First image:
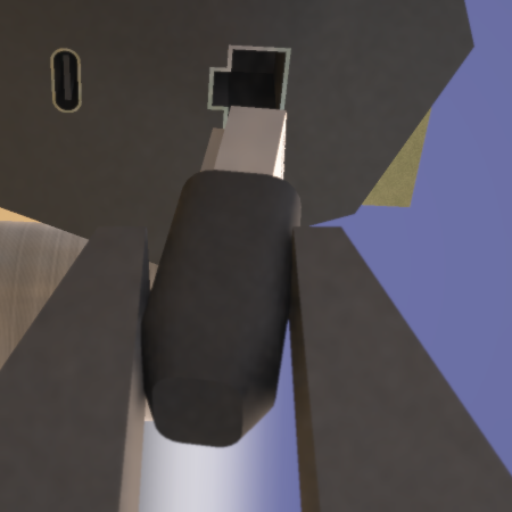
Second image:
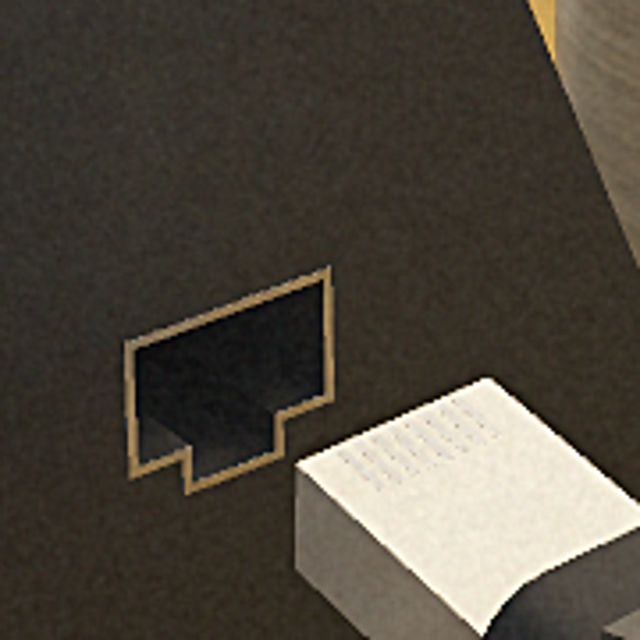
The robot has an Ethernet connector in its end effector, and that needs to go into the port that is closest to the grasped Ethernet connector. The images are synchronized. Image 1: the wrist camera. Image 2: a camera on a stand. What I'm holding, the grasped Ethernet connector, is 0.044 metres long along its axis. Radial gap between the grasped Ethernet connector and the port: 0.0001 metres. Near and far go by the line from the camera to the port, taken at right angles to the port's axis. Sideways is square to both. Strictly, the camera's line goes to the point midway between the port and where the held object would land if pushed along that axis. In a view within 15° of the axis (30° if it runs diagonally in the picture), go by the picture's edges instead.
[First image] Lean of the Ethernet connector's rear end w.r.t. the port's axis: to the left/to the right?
Left

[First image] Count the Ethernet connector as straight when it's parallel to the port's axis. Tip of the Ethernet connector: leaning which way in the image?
Right

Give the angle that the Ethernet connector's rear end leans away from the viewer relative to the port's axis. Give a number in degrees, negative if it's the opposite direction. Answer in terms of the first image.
-1

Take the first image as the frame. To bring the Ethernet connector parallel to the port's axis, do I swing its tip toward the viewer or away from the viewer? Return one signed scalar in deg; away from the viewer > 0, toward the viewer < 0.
-1

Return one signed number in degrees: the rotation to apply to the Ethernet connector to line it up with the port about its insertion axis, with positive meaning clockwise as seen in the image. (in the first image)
3

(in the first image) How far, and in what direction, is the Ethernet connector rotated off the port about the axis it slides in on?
3 degrees counterclockwise

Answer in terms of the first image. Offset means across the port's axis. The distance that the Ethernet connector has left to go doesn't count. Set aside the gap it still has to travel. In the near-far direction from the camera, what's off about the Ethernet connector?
It's too far from the camera.
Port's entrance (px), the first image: (255, 90)
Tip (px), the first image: (257, 147)
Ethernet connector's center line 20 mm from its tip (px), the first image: (234, 249)
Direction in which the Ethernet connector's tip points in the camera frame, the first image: [0.15, -0.63, 0.76]
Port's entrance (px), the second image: (230, 372)
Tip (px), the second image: (388, 469)
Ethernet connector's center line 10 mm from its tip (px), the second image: (518, 586)
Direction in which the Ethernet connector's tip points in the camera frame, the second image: [-0.52, -0.43, 0.74]
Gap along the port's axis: 12 mm
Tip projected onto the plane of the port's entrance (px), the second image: (242, 368)
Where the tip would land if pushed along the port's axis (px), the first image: (255, 95)

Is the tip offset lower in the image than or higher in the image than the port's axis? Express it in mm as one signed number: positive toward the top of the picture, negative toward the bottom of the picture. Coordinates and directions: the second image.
0
